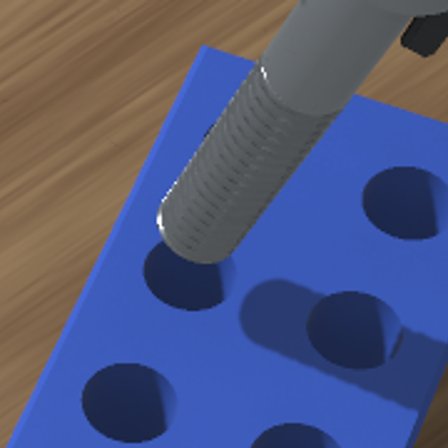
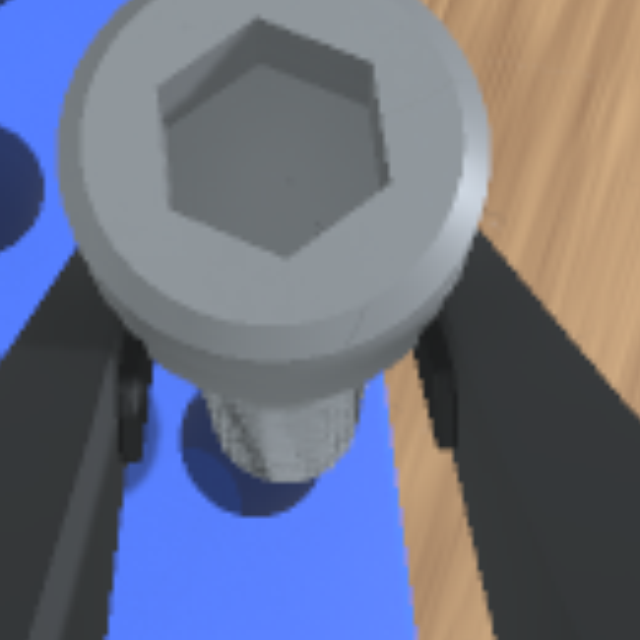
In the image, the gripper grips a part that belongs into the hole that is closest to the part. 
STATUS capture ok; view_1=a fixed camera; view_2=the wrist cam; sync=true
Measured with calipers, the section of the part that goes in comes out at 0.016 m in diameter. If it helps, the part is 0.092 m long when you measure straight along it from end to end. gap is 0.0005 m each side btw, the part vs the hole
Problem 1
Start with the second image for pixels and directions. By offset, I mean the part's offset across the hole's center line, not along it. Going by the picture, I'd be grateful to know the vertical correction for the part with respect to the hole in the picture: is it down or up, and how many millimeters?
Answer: Down, 0.9 mm
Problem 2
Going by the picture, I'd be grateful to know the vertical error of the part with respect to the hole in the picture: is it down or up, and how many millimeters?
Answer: Up, 0.9 mm
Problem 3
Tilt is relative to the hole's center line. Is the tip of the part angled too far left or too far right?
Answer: Too far right
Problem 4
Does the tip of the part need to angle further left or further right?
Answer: Further left
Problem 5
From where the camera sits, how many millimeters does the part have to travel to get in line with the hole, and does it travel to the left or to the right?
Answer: 0.9 mm, to the left
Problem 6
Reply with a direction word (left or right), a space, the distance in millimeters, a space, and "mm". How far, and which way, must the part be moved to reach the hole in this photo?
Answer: left 0.9 mm
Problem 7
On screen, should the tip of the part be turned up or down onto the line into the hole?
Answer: down
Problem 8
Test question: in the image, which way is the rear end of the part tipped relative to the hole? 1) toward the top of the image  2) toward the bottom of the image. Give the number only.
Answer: 2
